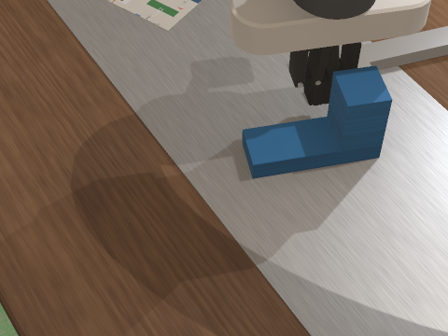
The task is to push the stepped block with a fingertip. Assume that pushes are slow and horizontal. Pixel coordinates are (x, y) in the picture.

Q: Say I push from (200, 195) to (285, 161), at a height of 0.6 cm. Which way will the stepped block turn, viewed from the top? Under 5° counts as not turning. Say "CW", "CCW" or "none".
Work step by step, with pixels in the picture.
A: In the picture, it goes mostly right.
The center of mass is at (334, 126). Projected to the push's height, it's at (331, 142).
The push's line passes through the center of mass.
Pushing right, through the center of mass, slides it with almost no turn.
Answer: none
